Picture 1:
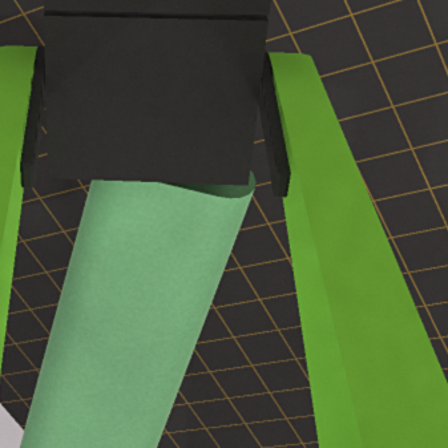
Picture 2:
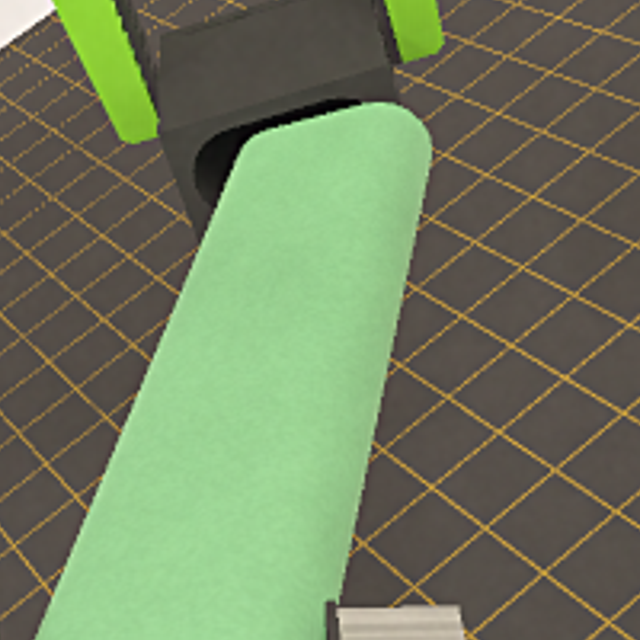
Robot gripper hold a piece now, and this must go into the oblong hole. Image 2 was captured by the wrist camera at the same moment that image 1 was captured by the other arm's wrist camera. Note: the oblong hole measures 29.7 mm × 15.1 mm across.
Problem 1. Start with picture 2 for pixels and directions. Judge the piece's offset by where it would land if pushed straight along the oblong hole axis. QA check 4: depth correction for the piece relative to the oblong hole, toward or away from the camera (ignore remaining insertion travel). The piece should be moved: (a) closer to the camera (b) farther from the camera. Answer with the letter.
b

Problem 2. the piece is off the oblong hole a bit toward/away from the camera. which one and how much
toward, 0.7 mm

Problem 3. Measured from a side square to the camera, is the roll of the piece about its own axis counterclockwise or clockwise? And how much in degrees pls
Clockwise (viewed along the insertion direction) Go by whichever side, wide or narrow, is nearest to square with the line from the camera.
35° counterclockwise

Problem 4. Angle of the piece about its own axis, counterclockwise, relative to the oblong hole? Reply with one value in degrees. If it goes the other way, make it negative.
4

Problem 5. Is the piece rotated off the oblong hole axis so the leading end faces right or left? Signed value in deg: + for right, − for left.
12

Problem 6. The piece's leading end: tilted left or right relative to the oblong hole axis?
Right

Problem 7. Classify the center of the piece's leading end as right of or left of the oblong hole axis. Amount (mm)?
5.9 mm right
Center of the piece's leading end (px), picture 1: [178, 163]
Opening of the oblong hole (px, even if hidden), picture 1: [146, 145]
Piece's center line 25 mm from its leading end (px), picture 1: [146, 263]
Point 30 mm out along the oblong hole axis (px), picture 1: [141, 263]
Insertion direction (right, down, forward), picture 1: [-0.02, -0.84, -0.54]
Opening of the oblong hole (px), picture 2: [291, 158]
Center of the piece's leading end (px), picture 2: [332, 161]
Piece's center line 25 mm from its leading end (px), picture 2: [305, 246]
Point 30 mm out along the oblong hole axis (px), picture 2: [303, 262]
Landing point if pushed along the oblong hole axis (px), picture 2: [330, 149]
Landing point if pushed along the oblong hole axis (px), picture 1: [179, 145]

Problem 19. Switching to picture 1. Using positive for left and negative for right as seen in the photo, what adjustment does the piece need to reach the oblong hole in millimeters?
+5.9 mm

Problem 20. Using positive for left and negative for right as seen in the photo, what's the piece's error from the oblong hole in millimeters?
-5.9 mm
